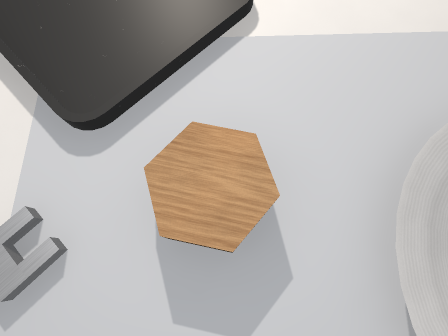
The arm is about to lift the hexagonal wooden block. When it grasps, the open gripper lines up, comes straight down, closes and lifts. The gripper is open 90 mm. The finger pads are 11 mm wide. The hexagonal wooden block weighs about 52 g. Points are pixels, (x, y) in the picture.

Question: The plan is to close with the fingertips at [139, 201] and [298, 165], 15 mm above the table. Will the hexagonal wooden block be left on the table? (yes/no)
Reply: no
